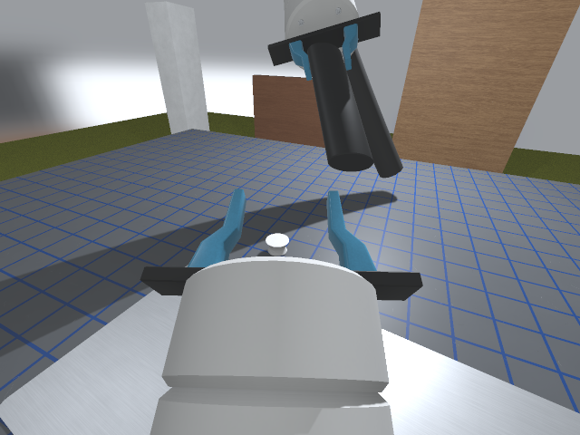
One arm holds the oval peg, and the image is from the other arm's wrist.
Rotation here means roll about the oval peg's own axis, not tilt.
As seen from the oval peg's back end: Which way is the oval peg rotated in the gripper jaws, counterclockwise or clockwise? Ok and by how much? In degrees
Counterclockwise, 29°
